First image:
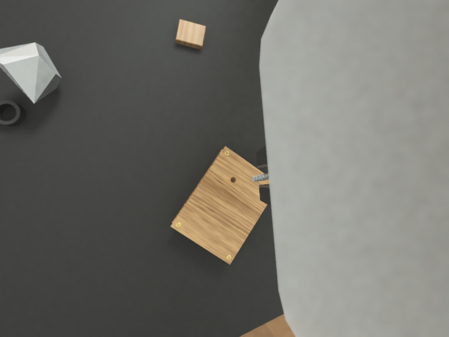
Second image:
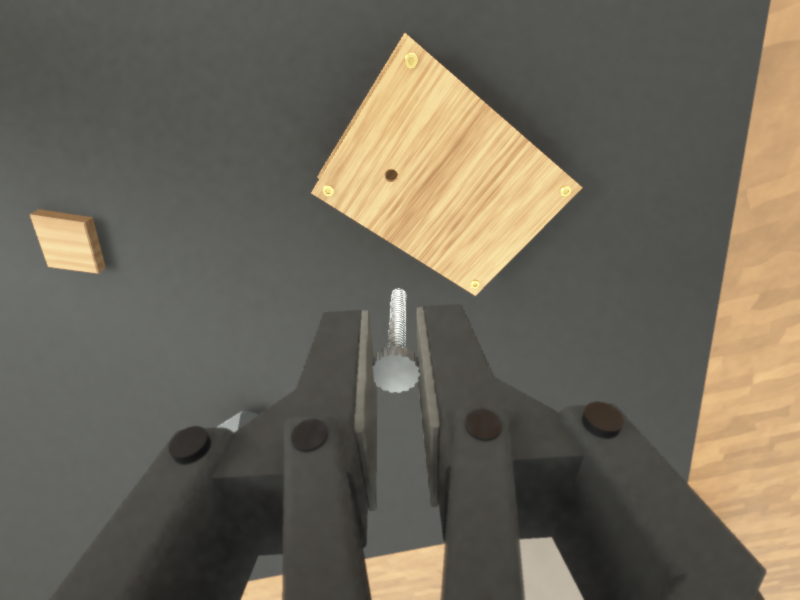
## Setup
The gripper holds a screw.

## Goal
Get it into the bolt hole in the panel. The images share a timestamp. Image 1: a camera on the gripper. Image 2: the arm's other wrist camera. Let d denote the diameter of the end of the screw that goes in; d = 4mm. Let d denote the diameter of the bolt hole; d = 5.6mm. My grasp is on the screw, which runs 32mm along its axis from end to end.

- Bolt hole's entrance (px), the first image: [233, 179]
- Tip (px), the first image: [254, 178]
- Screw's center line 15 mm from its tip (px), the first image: [264, 177]
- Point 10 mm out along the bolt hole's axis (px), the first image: [235, 179]
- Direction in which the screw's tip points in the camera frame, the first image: [-0.27, 0.12, 0.96]
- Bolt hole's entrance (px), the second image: [391, 176]
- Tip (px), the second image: [398, 294]
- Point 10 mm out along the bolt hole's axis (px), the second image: [392, 184]
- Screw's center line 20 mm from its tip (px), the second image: [396, 337]
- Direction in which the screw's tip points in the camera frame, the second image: [0.02, -0.49, 0.87]
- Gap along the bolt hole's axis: 85.1 mm
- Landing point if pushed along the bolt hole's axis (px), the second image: [391, 183]
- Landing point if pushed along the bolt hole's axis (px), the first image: [230, 180]
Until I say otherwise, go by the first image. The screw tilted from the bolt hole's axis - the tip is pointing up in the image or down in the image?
Down
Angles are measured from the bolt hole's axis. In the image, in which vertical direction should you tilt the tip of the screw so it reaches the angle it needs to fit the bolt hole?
Up
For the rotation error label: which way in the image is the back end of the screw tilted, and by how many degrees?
Right, 6°
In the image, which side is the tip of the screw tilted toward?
Left
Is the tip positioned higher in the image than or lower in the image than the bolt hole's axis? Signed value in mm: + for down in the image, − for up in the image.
0.1
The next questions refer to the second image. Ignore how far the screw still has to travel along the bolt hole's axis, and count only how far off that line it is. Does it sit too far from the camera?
Yes.
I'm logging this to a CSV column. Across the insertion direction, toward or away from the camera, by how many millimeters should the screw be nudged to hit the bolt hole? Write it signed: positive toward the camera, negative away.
3.1
